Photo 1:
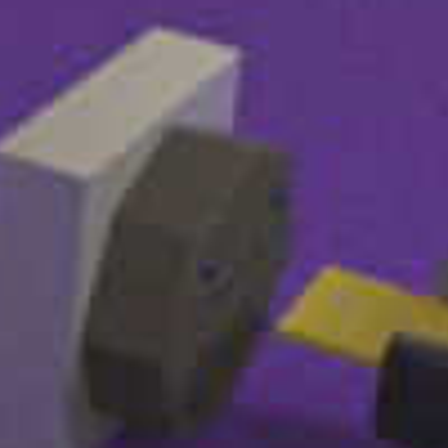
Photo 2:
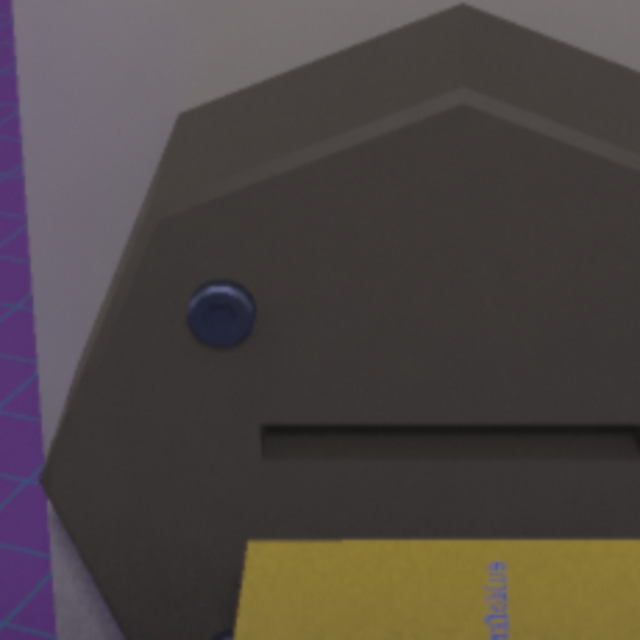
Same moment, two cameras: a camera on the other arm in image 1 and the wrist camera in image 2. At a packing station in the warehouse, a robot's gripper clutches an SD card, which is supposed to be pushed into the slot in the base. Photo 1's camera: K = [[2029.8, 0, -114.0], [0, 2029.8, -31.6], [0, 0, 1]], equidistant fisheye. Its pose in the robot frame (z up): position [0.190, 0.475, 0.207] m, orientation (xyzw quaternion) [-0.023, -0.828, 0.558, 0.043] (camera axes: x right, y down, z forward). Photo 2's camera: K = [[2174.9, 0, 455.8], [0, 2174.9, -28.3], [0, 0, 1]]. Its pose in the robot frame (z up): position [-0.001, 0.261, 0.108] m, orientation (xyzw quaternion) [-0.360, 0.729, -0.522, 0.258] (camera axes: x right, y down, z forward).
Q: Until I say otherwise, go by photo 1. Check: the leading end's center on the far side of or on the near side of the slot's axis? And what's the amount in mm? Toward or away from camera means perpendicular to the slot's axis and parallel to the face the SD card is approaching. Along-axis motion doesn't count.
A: 0 mm
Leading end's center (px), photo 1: [301, 300]
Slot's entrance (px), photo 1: [235, 279]
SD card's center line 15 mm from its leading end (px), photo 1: [383, 326]
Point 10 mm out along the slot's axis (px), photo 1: [289, 296]
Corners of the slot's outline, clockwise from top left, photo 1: [264, 243], [262, 256], [205, 316], [207, 303]
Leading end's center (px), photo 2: [452, 553]
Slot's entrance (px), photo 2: [452, 442]
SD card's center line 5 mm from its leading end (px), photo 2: [453, 604]
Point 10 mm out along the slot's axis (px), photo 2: [451, 530]
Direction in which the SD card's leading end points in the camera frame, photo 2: [-0.01, -0.32, 0.95]
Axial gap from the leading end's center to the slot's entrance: 12 mm
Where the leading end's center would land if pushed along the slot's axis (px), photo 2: [453, 443]
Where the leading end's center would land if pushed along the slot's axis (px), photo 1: [235, 279]
